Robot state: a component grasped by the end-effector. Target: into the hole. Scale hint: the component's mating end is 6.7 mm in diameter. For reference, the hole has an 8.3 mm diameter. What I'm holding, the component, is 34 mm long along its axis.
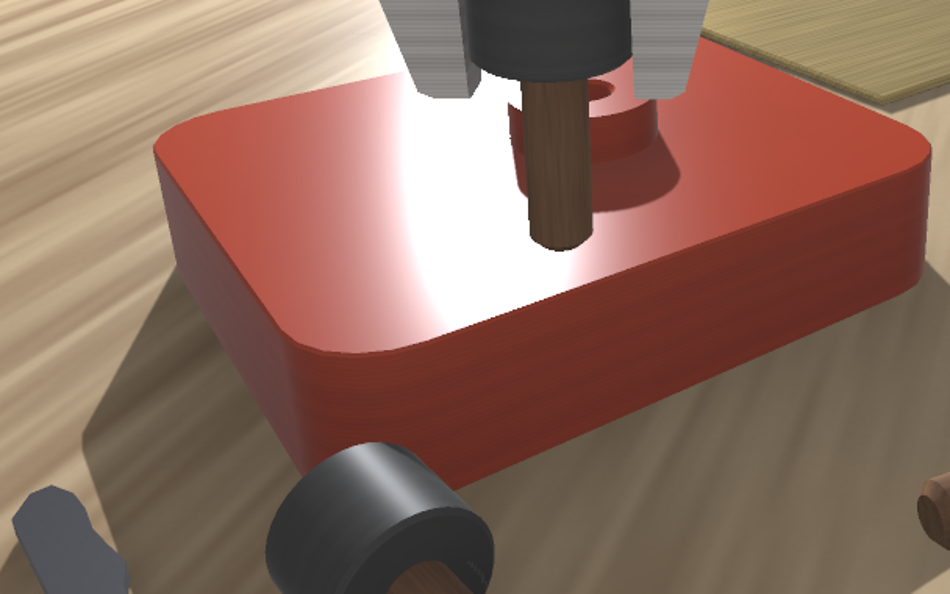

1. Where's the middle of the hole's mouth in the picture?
(582,90)

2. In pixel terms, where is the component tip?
(561,241)

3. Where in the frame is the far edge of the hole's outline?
(581,80)

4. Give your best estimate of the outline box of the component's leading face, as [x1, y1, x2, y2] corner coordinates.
[540, 230, 582, 251]

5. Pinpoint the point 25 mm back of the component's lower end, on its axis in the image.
(551,16)

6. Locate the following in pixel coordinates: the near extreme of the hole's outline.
(583,100)

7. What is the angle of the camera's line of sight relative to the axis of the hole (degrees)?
69°

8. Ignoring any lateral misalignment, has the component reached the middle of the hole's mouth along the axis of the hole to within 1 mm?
Yes

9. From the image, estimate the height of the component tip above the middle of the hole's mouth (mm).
0.2 mm

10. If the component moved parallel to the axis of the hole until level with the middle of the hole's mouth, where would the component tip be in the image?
(562,242)

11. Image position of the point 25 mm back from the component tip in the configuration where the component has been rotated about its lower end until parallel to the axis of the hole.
(546,14)

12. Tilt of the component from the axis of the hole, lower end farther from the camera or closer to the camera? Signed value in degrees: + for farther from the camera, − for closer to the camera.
1

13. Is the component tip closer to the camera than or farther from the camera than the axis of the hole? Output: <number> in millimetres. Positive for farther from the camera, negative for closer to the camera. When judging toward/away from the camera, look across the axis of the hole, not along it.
-45.6

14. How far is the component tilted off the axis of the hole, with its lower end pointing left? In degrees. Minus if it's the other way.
1

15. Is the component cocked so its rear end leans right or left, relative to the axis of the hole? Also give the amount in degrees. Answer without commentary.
Right, 1°
